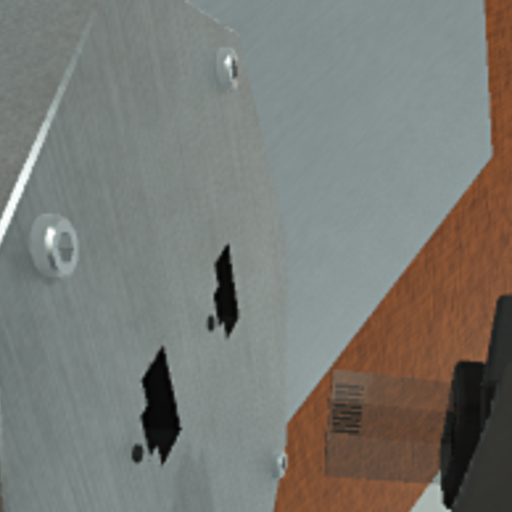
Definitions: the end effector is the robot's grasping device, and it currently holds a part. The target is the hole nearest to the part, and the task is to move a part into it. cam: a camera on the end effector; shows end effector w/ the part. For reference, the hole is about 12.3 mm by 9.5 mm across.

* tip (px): (327, 423)
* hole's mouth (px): (162, 406)
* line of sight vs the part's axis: 89.4°
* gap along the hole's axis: 17.7 mm
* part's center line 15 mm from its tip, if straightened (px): (450, 431)
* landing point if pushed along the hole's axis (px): (178, 412)
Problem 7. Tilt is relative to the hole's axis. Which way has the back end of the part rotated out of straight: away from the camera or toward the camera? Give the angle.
Away from the camera, 9.5°
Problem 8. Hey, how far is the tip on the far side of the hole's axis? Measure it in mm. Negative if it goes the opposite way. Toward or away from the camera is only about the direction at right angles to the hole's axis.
5.2
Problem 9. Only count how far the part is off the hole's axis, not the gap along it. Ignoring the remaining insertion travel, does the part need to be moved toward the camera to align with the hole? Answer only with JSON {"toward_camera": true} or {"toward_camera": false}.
{"toward_camera": true}
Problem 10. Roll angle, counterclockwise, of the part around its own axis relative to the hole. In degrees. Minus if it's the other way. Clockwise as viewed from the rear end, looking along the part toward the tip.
-0.9
